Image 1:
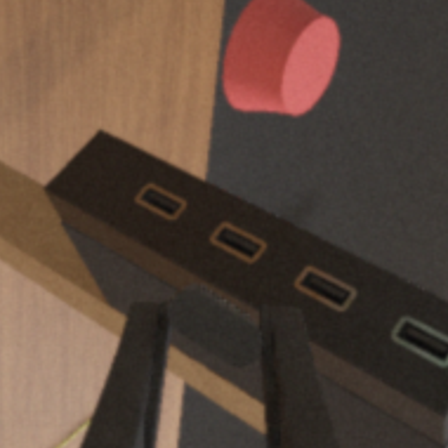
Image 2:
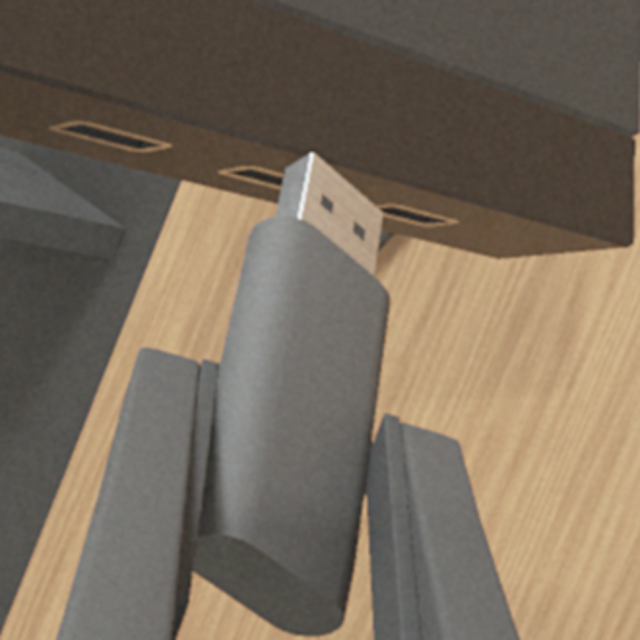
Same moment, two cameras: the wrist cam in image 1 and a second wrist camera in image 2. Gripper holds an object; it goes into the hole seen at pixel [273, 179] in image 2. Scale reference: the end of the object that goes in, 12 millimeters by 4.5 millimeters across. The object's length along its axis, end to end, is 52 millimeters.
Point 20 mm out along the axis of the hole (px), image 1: (223, 196)
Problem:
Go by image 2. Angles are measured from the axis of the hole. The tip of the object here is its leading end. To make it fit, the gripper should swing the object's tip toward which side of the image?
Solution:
Left
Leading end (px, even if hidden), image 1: (215, 312)
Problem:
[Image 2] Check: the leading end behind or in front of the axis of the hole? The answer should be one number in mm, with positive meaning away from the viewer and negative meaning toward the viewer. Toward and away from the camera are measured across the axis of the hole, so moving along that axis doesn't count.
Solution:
-21.8
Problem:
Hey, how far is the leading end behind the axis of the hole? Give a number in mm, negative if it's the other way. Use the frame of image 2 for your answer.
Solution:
-21.8
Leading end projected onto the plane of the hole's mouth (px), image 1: (219, 323)
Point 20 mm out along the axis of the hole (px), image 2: (262, 335)
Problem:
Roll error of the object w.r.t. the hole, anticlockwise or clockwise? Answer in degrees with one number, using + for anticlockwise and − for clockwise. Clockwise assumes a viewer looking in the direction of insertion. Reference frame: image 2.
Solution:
+2
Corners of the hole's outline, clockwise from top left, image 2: (225, 172), (251, 167), (320, 186), (294, 189)
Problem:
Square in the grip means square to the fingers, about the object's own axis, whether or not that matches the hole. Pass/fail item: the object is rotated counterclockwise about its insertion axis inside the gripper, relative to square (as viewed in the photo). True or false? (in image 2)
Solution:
False
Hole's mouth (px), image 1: (237, 242)
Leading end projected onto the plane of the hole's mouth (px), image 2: (337, 144)
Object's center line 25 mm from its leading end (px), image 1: (215, 318)
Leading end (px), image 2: (334, 190)
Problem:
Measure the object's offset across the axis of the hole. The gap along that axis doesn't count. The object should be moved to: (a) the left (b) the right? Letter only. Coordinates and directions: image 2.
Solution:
a
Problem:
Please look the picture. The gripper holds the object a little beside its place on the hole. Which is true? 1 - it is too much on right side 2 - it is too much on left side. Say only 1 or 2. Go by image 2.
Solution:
1
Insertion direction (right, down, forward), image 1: [0.20, 0.62, 0.76]
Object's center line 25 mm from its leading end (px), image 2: (304, 359)
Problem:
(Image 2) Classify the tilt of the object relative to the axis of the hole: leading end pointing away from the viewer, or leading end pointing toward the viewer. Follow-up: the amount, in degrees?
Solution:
33 deg away
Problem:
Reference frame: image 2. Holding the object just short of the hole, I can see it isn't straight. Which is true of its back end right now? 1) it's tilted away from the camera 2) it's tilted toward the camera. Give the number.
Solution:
2
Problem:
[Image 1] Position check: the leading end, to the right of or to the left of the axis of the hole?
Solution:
Left
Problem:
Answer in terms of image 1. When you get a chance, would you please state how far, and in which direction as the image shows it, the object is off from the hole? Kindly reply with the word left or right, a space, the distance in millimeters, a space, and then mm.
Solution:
left 10.9 mm
